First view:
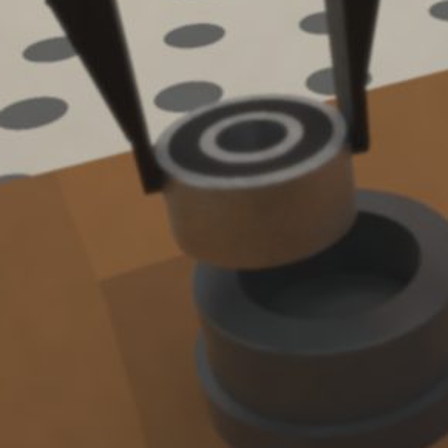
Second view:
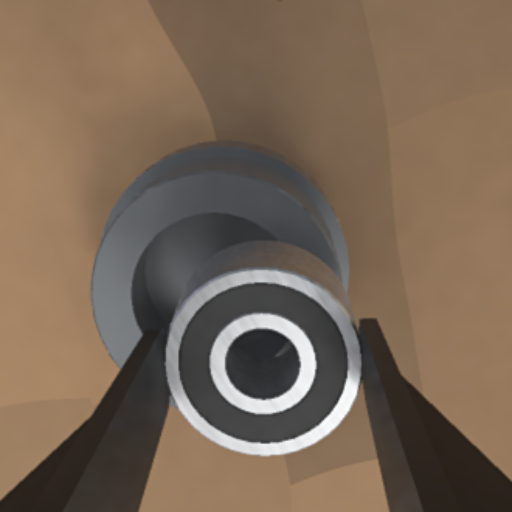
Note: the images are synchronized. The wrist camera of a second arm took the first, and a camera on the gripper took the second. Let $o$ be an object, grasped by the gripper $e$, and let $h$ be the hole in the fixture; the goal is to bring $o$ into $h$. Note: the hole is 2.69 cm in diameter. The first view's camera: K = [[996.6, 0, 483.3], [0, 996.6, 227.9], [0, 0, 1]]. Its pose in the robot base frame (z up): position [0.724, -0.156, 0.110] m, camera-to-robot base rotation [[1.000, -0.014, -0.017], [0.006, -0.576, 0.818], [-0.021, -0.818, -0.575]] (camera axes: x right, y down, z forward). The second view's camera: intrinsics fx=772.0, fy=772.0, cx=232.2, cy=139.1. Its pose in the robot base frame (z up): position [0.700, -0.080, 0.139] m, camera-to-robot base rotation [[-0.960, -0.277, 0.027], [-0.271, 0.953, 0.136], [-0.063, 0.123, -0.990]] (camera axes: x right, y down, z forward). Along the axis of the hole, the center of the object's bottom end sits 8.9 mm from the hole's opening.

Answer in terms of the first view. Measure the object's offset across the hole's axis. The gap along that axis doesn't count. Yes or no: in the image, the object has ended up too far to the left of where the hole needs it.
Yes
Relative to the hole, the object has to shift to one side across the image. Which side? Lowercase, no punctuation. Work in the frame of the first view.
right
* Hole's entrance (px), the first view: (330, 260)
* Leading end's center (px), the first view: (266, 214)
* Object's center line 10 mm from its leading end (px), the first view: (254, 153)
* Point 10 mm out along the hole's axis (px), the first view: (322, 204)
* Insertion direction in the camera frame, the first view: [0.02, 0.82, 0.58]
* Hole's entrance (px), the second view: (215, 296)
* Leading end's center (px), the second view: (264, 326)
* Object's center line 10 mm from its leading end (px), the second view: (263, 355)
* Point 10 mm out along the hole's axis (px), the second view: (209, 318)
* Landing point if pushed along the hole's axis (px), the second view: (265, 306)
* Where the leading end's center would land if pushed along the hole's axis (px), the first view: (274, 264)
